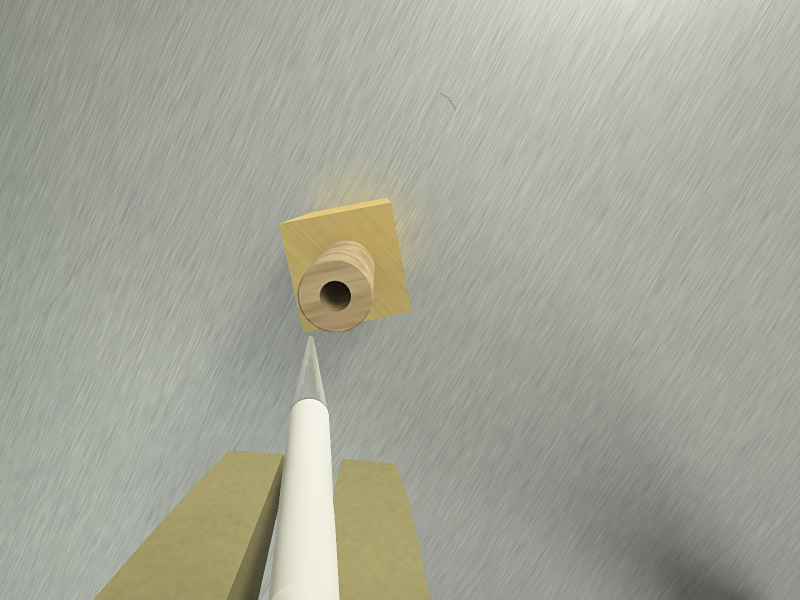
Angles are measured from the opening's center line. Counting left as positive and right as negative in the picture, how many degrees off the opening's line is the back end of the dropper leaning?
-6°
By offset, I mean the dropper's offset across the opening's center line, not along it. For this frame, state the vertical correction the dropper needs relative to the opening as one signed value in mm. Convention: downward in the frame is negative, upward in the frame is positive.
+9 mm
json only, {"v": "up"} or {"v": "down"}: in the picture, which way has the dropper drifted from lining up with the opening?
{"v": "down"}
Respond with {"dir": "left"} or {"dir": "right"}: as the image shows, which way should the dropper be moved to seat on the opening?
{"dir": "right"}
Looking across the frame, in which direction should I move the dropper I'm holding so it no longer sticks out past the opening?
To the right.
